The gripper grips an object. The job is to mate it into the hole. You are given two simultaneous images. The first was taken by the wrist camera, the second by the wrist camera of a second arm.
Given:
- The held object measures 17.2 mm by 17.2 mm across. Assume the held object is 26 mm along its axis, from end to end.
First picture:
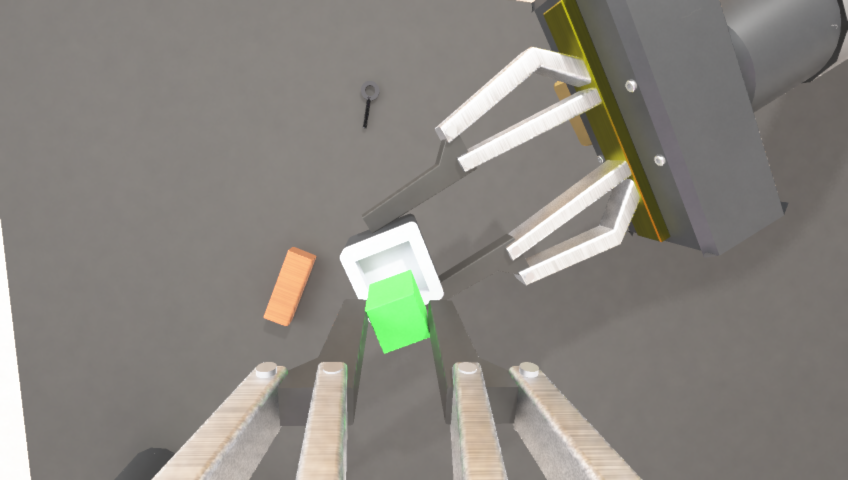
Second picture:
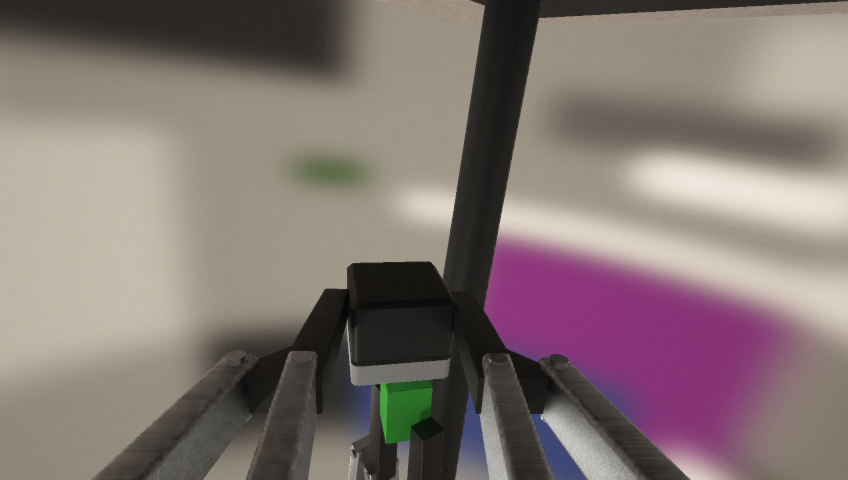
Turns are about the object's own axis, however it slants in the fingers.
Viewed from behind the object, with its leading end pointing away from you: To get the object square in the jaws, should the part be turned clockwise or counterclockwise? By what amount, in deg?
22.1° clockwise
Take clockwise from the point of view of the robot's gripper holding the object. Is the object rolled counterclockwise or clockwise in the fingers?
counterclockwise
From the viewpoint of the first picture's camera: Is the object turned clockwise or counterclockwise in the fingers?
counterclockwise
